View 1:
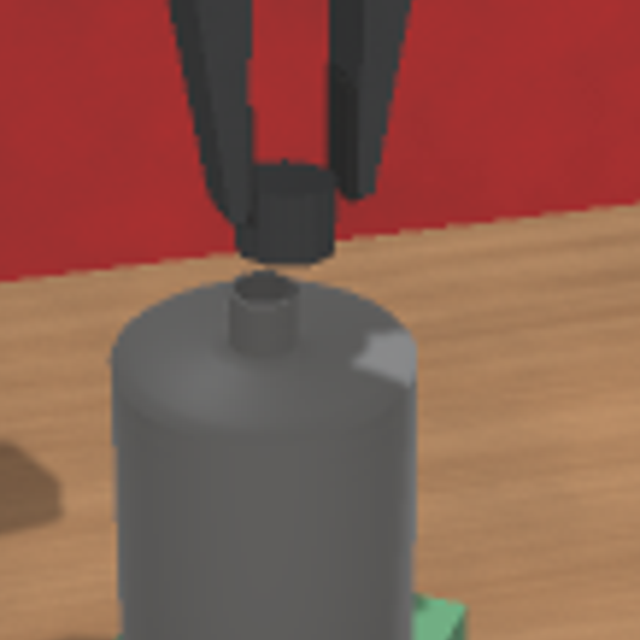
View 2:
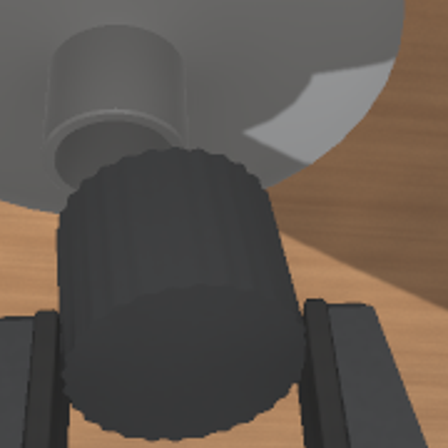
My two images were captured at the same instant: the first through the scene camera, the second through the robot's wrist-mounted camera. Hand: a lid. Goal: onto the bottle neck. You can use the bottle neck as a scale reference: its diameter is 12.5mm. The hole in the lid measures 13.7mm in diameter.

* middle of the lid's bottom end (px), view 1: (285, 249)
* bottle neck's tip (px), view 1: (263, 288)
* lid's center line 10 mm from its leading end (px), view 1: (287, 195)
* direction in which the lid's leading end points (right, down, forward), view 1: [-0.05, 0.93, 0.36]
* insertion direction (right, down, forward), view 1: [-0.02, 0.87, 0.50]
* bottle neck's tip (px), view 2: (115, 161)
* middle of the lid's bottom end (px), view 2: (165, 228)
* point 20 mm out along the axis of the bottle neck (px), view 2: (110, 381)
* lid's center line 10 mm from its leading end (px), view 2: (181, 330)
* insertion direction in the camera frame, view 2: [-0.04, -0.69, 0.72]
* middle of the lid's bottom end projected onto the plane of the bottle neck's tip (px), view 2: (164, 160)
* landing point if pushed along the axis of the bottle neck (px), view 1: (285, 283)
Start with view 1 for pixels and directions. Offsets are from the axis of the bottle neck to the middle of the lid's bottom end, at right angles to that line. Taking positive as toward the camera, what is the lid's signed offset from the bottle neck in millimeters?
-1 mm
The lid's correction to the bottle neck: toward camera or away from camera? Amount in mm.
Toward camera, 1 mm.
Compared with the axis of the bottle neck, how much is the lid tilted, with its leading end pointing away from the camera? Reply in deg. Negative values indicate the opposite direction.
-9
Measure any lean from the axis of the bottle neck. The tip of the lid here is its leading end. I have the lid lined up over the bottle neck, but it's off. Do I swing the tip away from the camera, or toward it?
Away from the camera.
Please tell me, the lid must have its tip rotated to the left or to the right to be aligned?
To the right.
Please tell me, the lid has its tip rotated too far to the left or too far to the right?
Too far to the left.
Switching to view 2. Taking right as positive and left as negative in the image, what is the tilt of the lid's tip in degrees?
-5°
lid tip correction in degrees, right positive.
5
